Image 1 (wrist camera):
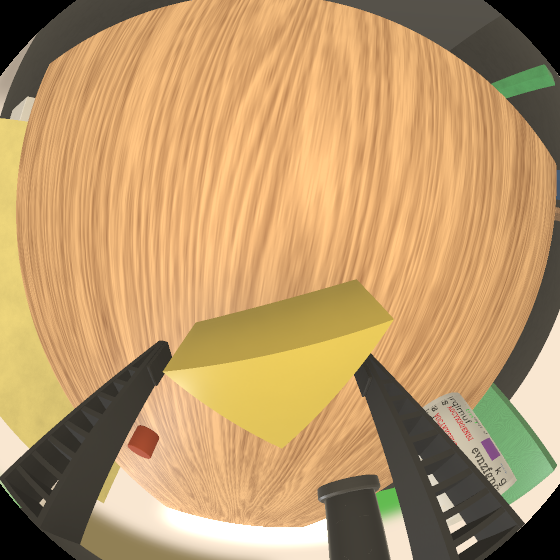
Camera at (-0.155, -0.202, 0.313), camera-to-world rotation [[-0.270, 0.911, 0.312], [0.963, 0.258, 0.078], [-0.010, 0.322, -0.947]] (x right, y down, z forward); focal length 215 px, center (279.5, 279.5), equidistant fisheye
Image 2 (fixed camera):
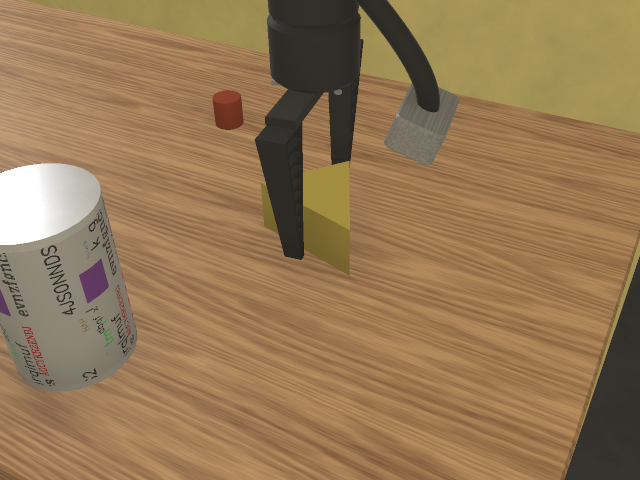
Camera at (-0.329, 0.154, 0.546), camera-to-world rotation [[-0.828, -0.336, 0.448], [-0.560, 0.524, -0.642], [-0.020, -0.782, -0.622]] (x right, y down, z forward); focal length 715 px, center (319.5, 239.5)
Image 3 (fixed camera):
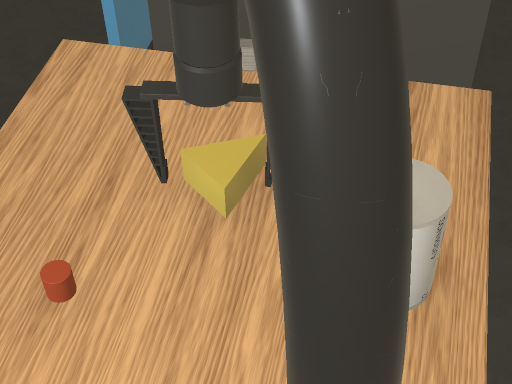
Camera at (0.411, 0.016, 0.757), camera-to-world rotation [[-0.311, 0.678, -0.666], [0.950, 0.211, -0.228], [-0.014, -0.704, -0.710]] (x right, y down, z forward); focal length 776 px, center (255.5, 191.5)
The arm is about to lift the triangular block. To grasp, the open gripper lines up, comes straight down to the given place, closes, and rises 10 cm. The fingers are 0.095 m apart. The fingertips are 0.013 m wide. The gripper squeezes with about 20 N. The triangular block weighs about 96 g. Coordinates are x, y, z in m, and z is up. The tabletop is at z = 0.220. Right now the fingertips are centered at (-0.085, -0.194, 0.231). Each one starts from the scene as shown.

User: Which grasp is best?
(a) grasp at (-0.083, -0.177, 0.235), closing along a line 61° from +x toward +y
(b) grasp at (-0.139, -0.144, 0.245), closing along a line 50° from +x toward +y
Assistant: (a)

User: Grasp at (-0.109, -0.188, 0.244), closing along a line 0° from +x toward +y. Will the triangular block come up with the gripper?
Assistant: No

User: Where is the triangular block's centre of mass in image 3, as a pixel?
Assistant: (224, 171)

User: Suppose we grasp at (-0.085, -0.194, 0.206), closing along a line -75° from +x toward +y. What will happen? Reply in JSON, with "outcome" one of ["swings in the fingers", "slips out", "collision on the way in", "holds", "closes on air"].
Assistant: {"outcome": "collision on the way in"}

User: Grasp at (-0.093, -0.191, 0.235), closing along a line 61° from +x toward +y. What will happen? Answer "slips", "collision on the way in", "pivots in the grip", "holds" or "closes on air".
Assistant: holds

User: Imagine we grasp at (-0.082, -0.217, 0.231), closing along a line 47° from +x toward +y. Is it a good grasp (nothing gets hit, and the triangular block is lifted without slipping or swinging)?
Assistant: No

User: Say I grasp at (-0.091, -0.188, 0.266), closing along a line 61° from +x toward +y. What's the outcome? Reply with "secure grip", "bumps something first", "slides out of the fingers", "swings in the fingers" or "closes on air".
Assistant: closes on air
